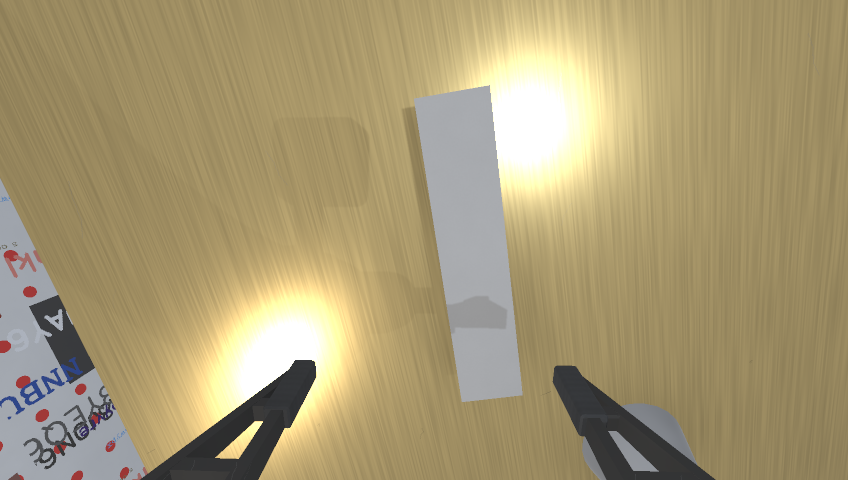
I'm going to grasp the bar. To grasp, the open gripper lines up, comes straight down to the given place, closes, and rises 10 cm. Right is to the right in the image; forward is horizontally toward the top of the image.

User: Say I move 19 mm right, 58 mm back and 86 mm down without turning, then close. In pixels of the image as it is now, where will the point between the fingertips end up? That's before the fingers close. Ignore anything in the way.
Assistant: (465, 367)

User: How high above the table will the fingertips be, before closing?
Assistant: 13 mm

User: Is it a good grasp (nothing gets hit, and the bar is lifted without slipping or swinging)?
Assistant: Yes.

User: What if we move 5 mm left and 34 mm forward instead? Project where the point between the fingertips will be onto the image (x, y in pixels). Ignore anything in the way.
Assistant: (418, 272)

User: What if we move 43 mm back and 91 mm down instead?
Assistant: (433, 339)

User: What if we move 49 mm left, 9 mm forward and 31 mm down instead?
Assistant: (313, 302)

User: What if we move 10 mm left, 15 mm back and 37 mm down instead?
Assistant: (411, 349)

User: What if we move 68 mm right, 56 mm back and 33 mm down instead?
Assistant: (583, 437)

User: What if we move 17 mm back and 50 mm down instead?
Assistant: (433, 337)

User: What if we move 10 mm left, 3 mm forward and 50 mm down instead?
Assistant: (411, 298)

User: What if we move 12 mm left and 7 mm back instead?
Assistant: (397, 388)
